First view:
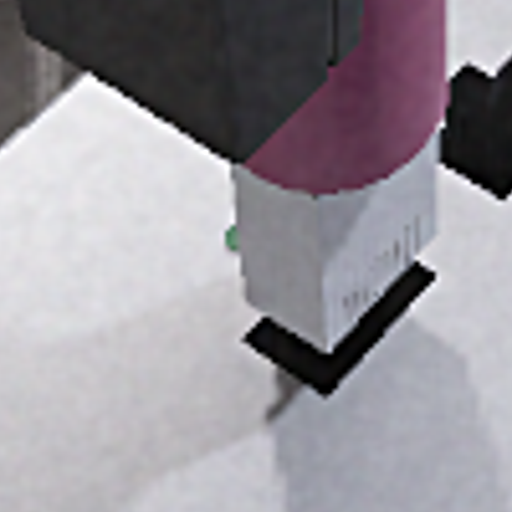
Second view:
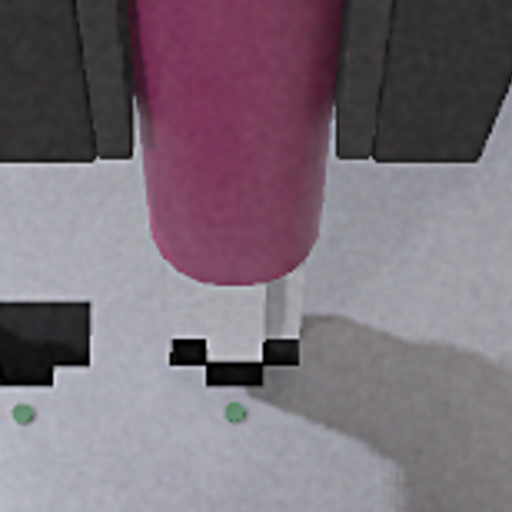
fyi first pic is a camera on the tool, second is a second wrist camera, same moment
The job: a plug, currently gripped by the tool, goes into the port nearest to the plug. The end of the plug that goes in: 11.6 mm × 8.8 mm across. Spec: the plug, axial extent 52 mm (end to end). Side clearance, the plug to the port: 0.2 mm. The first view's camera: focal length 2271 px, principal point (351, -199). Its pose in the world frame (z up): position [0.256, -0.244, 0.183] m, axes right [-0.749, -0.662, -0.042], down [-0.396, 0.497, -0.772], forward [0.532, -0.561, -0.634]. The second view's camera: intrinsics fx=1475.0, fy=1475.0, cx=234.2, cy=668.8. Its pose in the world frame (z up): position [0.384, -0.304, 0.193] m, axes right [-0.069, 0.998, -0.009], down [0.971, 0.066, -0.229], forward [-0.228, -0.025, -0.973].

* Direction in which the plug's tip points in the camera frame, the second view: [0.00, 0.24, 0.97]

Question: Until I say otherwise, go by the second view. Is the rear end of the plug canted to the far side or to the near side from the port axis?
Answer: Near side

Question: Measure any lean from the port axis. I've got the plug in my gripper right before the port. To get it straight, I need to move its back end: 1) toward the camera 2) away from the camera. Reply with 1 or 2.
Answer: 2
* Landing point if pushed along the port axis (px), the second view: (235, 331)
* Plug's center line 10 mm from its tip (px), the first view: (336, 165)
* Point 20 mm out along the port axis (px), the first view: (348, 107)
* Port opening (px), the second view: (234, 333)
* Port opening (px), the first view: (340, 307)
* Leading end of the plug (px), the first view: (343, 269)
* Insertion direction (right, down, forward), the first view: [-0.03, 0.74, 0.67]
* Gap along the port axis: 4.3 mm
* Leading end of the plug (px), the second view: (235, 306)
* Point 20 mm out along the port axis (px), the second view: (232, 202)
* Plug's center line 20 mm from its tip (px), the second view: (234, 184)
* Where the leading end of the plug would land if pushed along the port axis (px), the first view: (341, 309)

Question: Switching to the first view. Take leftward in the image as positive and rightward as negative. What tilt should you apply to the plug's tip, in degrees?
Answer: 4°

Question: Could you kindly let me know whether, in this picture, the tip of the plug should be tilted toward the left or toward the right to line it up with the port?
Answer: The tip should be tilted toward the left.
